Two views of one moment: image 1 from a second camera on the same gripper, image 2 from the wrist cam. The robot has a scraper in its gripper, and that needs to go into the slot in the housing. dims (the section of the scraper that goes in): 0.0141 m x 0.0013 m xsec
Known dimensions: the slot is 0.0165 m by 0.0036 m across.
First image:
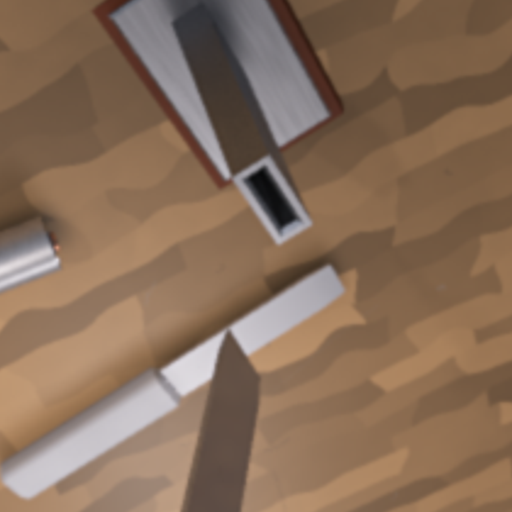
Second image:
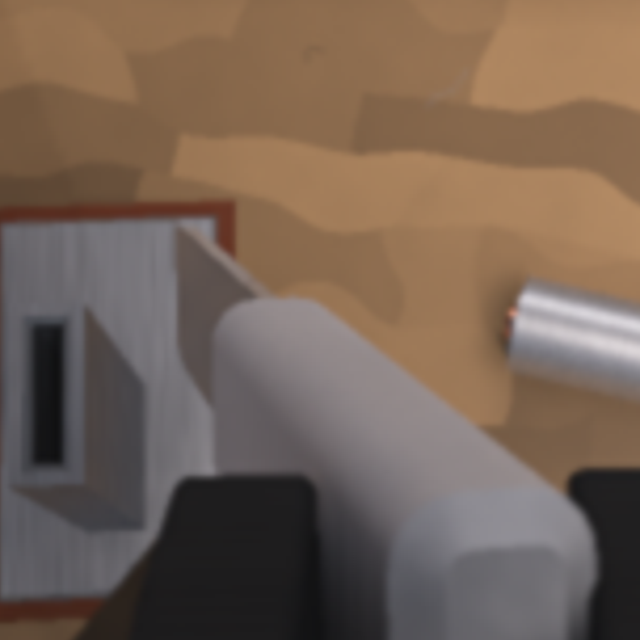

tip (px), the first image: (243, 354)
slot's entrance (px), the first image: (273, 201)
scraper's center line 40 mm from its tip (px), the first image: (218, 481)
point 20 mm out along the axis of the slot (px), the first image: (300, 265)
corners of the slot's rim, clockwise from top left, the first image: (247, 179), (263, 170), (298, 222), (283, 231)
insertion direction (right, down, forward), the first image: [-0.23, -0.78, 0.58]
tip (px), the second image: (179, 285)
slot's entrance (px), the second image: (46, 393)
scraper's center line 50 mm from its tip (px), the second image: (253, 373)
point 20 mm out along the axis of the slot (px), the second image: (13, 363)
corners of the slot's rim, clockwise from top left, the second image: (30, 323), (62, 322), (62, 463), (29, 464)
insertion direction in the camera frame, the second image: [-0.07, 0.22, 0.97]
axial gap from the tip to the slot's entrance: 27 mm
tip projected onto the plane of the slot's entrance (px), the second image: (203, 335)
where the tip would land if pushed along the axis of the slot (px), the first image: (212, 265)
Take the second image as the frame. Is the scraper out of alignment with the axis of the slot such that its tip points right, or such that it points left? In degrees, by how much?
left, 13°
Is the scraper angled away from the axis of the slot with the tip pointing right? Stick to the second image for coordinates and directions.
no
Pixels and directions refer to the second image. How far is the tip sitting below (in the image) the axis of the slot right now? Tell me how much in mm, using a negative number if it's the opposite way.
-7
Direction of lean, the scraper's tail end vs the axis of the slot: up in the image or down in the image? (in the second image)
down
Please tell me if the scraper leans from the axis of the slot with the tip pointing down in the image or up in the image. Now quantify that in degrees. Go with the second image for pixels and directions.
up, 20°
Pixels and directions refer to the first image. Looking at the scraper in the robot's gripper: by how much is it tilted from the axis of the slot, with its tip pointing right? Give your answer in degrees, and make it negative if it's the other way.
16
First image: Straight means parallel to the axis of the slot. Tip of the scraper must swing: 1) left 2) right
1
